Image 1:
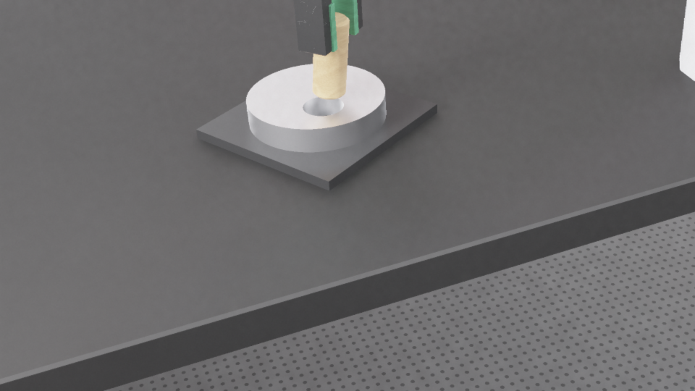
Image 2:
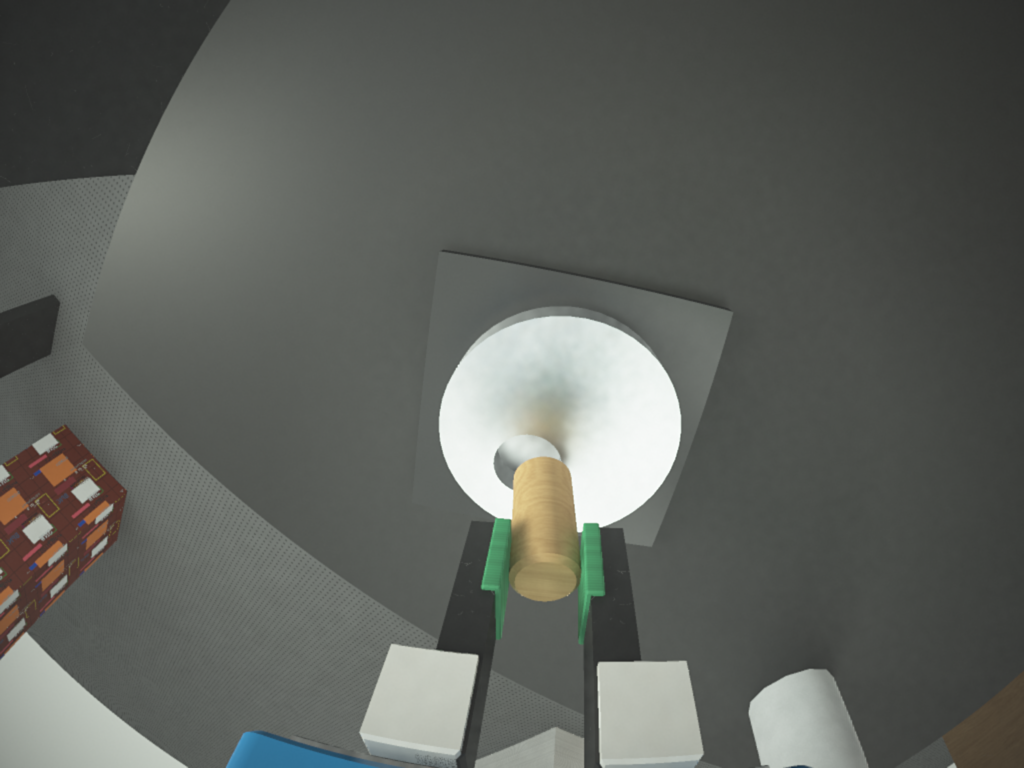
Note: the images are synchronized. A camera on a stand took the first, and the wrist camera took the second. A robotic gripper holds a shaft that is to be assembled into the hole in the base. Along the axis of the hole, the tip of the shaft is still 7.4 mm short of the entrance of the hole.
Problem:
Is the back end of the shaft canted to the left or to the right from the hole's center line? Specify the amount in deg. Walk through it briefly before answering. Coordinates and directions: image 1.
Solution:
Tip at (329, 93)
30 mm back along its center line: (330, 55)
If it were straight, that would be at (326, 55)
The difference has a component of 4.5 px to the right
At about 1.41 px/mm, that's 4.5 / 1.41 = 3.2 mm
Its back end leans asin(3.2 / 30) = 6° that way, so its tip points to the left
So: right, 6 degrees
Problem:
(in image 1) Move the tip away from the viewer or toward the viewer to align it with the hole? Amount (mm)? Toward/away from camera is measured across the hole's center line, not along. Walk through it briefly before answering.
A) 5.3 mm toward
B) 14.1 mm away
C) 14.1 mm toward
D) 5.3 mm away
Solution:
Image 1: tip at (329, 93), hole at (323, 106)
Image 2: tip at (542, 477), hole at (527, 465)
Let g be the gap along the axis, d the offset away from image 1's camera, and s the offset to the right in image 1
s ≈ 5.0 mm
In image 1 it looks 9.0 mm out along the axis: 0.88 g + 0.47 d = 9.0
In image 2 it looks 4.4 mm out along the axis: 0.51 g - 0.53 d + 0.68 s = 4.4
Solving: g = 7.4 mm, d = 5.3 mm
So: A
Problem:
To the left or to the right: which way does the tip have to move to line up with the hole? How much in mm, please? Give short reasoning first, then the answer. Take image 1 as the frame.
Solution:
Tip at (329, 93), hole at (323, 106)
Gap along the axis ≈ 7.4 mm
Pushed straight in, it lands at (329, 102)
Its miss has a component of 6.8 px to the right
Scale that way ≈ 1.37 px/mm
Offset = 6.8 / 1.37 = 5.0 mm
So: left, 5.0 mm
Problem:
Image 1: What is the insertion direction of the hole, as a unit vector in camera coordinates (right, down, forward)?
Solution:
[0.06, 0.83, 0.56]
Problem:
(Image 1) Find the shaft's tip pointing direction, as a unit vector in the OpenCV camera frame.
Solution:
[-0.05, 0.84, 0.55]
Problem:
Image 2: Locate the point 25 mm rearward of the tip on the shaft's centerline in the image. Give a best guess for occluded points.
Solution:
(543, 516)
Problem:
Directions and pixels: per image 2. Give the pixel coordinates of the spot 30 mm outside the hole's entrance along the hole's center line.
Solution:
(521, 504)
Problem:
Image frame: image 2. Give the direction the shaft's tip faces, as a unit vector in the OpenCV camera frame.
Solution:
[0.03, -0.44, 0.90]
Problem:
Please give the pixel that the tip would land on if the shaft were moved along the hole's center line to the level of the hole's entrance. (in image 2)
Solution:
(543, 468)
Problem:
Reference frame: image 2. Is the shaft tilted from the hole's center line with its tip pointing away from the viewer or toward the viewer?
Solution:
toward
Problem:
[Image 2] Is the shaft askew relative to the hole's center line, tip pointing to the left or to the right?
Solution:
left
